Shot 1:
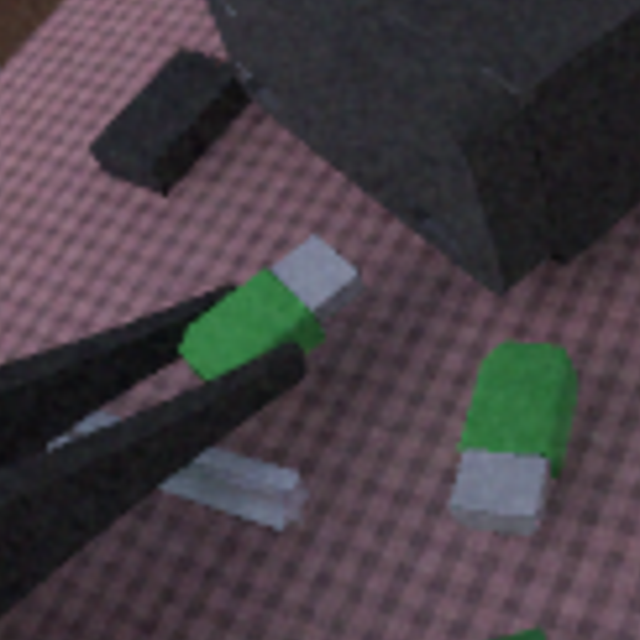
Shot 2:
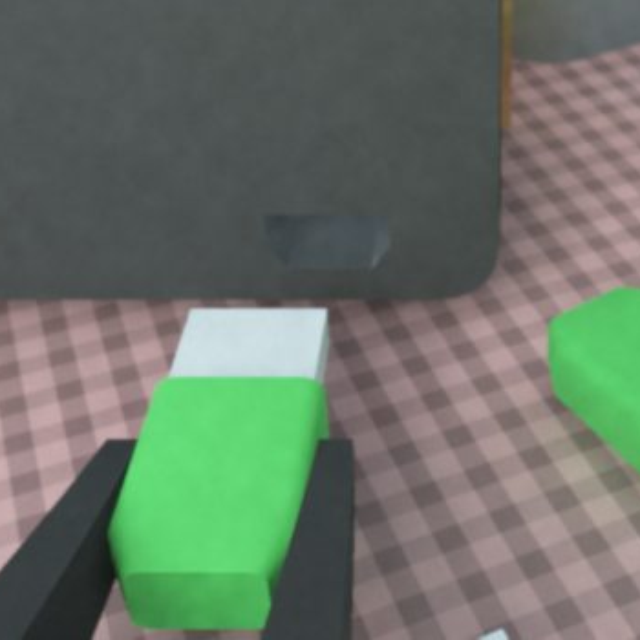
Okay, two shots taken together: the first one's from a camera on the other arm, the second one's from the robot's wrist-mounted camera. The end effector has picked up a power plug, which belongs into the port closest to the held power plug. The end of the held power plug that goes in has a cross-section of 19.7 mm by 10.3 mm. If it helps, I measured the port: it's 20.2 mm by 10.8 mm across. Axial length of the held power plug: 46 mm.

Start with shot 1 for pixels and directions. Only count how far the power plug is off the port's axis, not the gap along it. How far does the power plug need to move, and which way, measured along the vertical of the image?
5.6 mm toward the bottom

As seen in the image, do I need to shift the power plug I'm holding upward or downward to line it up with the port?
downward

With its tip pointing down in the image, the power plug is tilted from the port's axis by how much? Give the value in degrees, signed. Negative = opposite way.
0.0

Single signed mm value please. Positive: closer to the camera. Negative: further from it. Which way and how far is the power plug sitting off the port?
-4.2

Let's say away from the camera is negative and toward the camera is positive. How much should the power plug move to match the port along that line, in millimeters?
+4.2 mm
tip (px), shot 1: (343, 265)
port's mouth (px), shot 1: (431, 224)
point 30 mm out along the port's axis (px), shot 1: (341, 294)
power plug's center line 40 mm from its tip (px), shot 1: (220, 361)
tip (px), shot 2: (262, 335)
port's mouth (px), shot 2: (327, 241)
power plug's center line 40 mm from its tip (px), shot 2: (209, 556)
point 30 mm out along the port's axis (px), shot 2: (304, 365)
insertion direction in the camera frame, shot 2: [0.00, -0.48, 0.88]
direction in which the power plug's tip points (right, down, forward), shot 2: [0.00, -0.48, 0.88]
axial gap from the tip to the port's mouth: 24.1 mm
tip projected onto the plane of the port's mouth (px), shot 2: (285, 239)
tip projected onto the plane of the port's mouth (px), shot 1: (414, 210)
